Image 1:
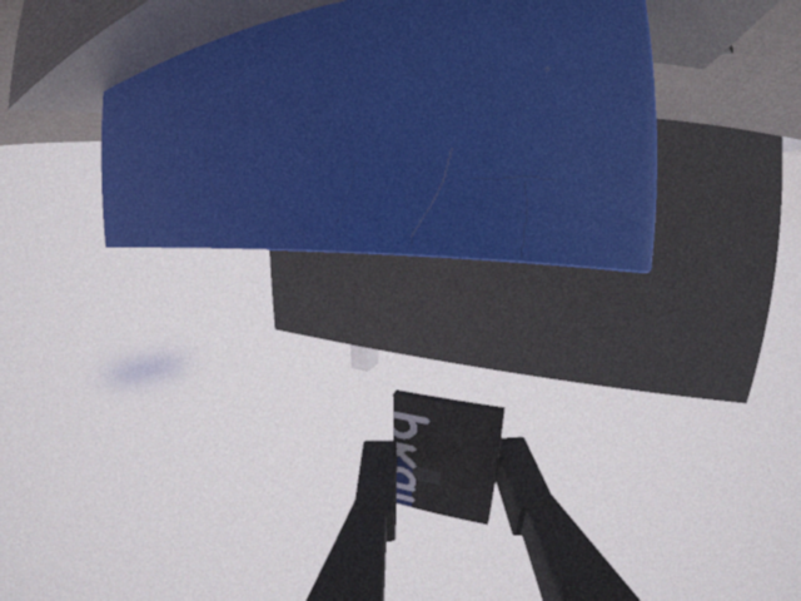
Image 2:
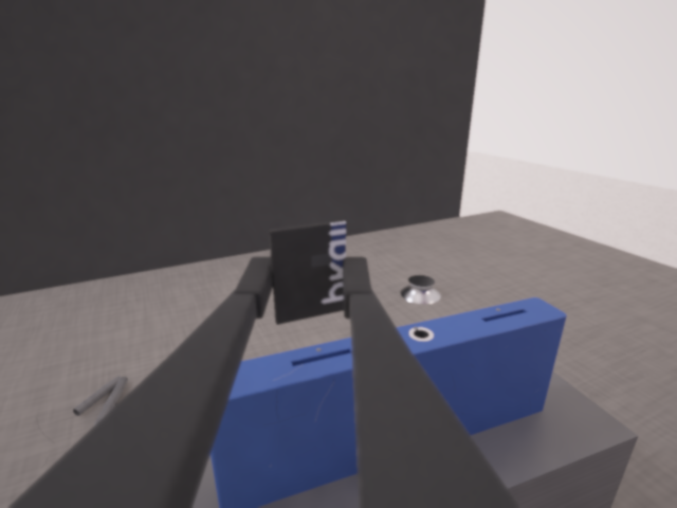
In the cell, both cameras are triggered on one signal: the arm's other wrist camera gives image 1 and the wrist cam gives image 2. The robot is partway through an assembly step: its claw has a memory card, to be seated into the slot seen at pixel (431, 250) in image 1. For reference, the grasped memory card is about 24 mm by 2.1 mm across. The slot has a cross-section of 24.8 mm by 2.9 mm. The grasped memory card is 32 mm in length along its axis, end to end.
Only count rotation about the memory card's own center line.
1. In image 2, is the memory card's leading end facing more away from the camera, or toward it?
Away

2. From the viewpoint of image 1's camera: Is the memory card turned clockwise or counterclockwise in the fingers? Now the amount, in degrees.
Clockwise, 22°

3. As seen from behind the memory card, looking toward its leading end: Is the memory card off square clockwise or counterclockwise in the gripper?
Counterclockwise
